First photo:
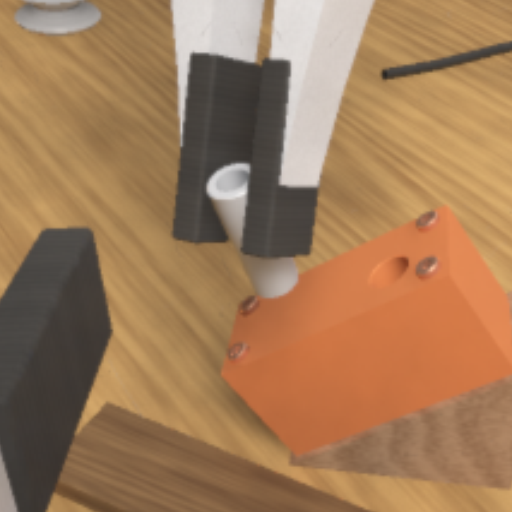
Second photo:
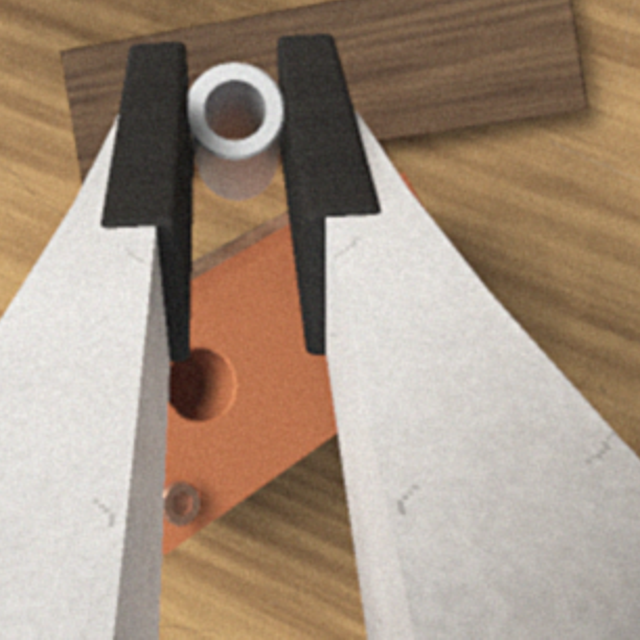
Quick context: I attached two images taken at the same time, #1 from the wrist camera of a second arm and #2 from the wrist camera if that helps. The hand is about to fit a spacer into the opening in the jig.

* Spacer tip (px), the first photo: [275, 279]
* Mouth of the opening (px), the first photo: [388, 271]
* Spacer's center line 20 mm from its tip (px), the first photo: [247, 216]
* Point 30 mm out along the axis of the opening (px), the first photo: [327, 187]
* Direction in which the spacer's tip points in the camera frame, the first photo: [0.26, 0.67, 0.70]
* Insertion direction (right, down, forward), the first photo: [0.55, 0.69, 0.48]
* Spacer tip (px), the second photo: [237, 161]
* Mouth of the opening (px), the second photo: [201, 384]
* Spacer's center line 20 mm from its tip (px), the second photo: [236, 130]
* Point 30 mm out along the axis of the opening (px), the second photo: [269, 384]
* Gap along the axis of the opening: 29 mm
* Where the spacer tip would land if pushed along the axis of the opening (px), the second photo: [180, 197]
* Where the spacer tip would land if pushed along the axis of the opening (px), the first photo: [342, 361]
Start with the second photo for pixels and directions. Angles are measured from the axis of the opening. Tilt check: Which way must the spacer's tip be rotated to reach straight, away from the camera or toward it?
The tip must be rotated 20° toward the camera.
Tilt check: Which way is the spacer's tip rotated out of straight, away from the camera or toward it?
The tip is rotated 20° away from the camera.
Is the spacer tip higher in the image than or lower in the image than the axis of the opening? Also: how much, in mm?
31 mm higher
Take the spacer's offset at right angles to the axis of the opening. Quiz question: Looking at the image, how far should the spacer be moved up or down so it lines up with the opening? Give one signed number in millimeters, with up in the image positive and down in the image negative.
-31 mm
